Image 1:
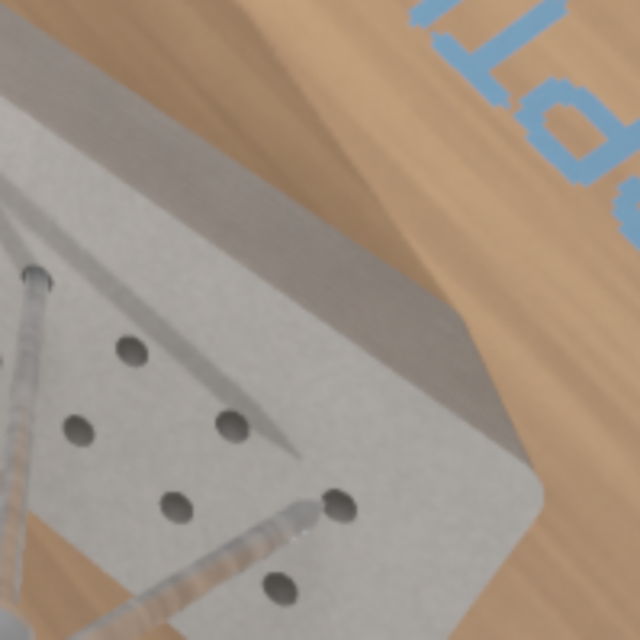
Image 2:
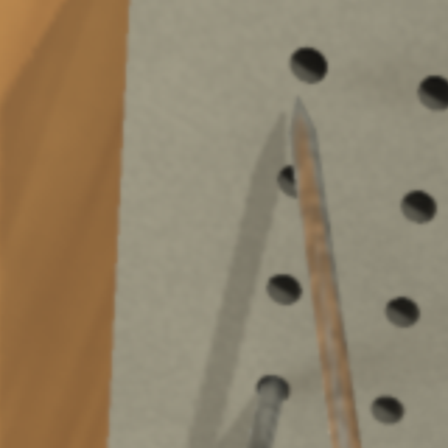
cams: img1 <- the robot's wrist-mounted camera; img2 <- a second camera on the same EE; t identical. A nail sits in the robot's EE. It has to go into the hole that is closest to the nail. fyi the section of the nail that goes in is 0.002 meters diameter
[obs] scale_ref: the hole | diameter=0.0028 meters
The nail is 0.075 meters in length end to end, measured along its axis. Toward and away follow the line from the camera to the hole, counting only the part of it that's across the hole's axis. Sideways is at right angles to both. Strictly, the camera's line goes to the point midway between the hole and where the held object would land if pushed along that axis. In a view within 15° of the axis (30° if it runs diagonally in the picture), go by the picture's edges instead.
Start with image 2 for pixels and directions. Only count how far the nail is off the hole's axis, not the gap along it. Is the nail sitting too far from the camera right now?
Yes
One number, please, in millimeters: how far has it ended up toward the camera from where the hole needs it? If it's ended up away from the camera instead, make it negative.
-2 mm
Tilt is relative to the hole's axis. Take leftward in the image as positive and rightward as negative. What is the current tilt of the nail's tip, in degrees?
19°
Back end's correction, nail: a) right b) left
b
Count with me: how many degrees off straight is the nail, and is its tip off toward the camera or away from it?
29 degrees, toward the camera.
